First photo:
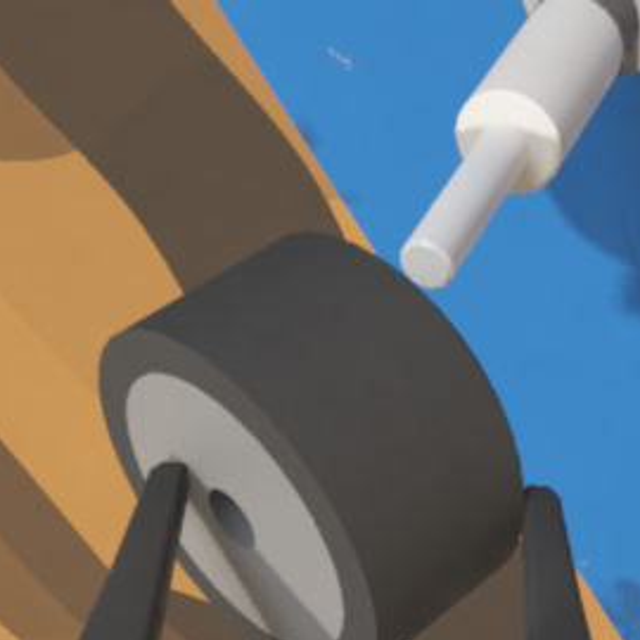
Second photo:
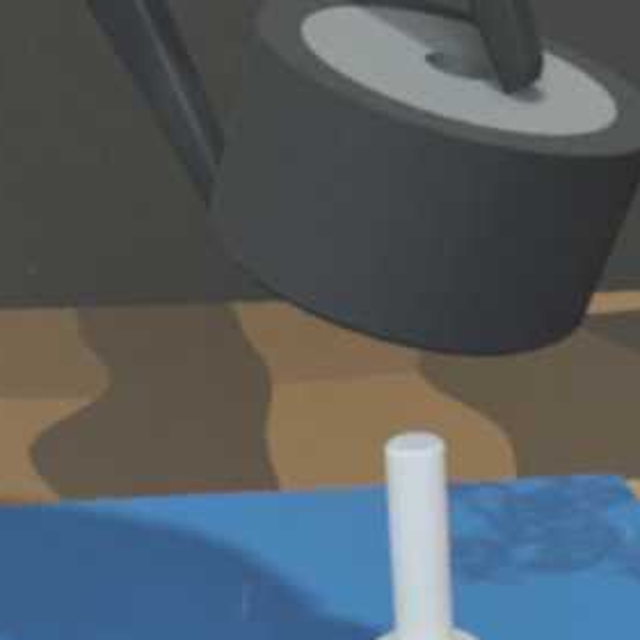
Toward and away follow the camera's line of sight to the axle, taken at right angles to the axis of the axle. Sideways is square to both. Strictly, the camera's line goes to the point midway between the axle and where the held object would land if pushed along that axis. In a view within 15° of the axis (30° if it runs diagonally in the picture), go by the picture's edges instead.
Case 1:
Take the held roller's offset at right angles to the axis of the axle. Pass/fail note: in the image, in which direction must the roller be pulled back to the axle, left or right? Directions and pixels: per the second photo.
Right
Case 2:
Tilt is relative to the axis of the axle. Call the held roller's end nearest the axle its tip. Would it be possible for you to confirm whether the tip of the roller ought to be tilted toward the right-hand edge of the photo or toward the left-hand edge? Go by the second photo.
It ought to be tilted toward the right-hand edge.
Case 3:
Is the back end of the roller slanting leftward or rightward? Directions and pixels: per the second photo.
It slants rightward.
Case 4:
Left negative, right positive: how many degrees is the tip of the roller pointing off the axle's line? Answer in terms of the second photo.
-19.8°
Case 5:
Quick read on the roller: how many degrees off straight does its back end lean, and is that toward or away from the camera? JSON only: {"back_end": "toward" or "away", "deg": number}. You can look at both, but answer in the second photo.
{"back_end": "toward", "deg": 8.8}
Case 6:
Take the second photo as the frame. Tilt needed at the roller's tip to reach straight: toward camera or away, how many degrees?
Toward, 8.8°
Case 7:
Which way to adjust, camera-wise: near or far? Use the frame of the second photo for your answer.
Near.
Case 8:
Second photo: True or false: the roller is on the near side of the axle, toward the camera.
False
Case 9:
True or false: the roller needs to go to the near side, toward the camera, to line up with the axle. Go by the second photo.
True
